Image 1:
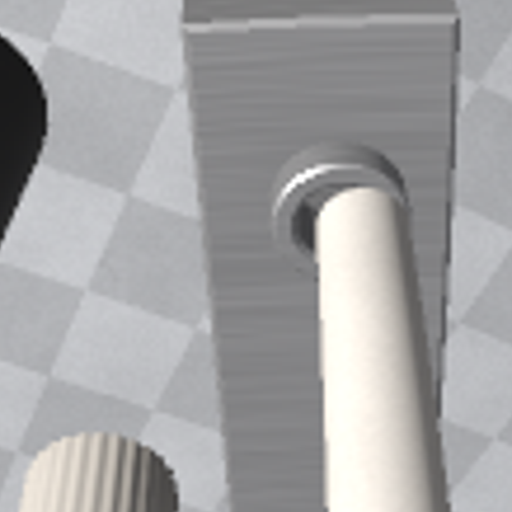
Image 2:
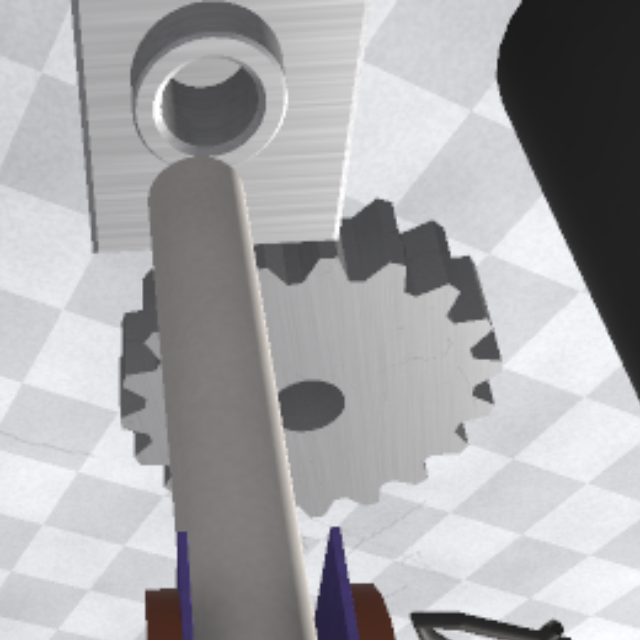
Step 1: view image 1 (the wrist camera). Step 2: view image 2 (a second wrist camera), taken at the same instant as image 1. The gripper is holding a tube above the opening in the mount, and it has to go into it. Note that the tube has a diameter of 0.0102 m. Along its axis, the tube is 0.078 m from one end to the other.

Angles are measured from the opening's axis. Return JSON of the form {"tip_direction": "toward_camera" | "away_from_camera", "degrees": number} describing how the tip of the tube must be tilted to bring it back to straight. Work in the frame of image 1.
{"tip_direction": "away_from_camera", "degrees": 1.6}

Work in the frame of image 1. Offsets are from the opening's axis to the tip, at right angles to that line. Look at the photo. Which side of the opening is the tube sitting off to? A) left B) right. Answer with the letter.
B

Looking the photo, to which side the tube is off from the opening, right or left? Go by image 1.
Right

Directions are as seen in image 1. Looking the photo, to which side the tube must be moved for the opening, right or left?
Left

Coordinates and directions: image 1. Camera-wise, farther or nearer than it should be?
Nearer

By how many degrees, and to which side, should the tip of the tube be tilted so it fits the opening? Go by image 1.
1.6° to the left

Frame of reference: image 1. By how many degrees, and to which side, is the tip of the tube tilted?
1.6° to the right
